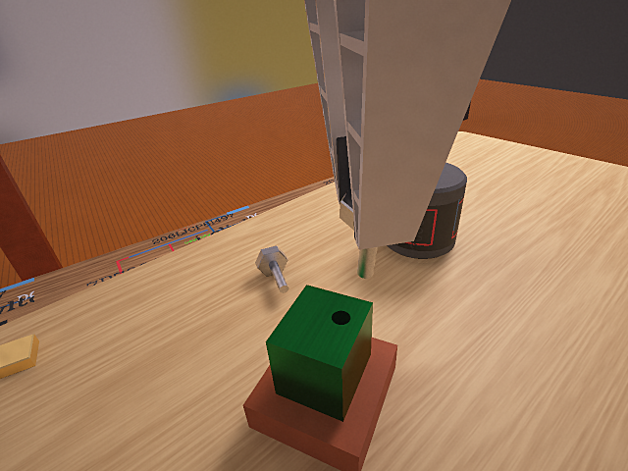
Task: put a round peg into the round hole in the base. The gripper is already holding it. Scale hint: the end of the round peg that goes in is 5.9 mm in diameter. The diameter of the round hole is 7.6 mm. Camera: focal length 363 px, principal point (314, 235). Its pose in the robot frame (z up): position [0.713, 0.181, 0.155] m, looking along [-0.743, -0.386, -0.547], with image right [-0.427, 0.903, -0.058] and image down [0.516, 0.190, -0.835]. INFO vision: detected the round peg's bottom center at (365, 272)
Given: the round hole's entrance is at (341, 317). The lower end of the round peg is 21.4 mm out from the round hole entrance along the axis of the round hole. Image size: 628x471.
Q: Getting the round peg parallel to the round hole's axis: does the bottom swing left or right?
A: Right

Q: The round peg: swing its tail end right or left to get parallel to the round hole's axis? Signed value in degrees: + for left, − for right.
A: 4

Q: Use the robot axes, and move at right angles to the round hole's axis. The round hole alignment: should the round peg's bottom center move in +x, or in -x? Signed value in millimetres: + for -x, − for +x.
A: -5.2

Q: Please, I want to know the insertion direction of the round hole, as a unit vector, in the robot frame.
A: [0.00, 0.00, -1.00]
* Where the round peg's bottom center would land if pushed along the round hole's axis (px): (364, 314)

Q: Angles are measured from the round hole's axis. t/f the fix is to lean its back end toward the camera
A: false
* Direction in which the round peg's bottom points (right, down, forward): [0.00, 0.72, 0.69]
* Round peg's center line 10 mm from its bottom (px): (367, 253)
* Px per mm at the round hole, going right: 2.5

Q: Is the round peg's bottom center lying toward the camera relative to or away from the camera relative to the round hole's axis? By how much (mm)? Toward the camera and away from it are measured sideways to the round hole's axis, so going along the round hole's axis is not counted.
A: 2.2 mm away
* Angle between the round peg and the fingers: 11°
